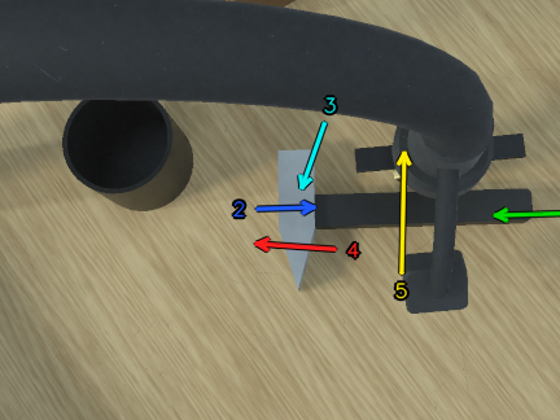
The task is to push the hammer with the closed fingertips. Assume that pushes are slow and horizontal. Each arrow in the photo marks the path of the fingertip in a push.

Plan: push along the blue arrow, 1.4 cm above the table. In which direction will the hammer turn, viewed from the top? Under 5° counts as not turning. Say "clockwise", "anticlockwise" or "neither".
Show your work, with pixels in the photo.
The push goes from (257, 208) to (313, 207).
In the photo, it goes mostly right.
The center of mass is at (309, 207).
The push's line passes through the center of mass.
Pushing right, through the center of mass, slides it with almost no turn.
Answer: neither
